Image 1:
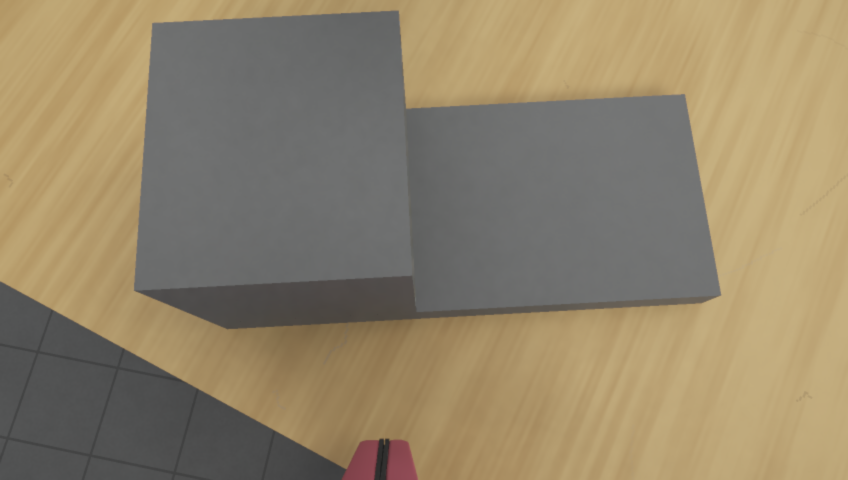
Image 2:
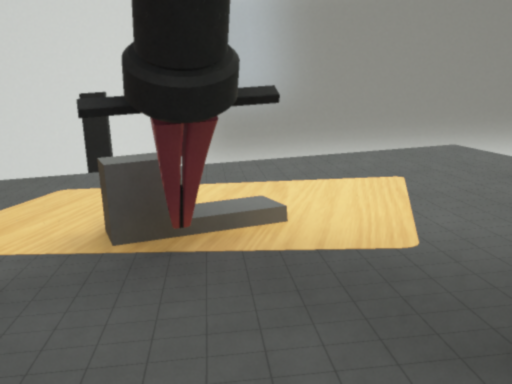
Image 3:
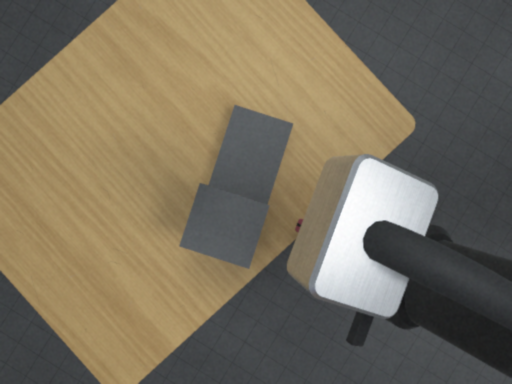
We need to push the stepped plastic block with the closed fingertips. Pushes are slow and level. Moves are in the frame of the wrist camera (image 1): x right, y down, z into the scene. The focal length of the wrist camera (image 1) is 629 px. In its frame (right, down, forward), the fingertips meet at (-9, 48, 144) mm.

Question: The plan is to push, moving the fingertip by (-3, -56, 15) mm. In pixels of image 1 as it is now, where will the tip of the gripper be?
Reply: (375, 207)

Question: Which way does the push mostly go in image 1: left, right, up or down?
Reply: up

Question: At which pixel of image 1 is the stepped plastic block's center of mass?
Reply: (369, 194)

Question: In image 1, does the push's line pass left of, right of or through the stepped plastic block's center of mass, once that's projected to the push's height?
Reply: Through it

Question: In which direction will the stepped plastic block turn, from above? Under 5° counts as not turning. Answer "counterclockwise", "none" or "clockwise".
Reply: none
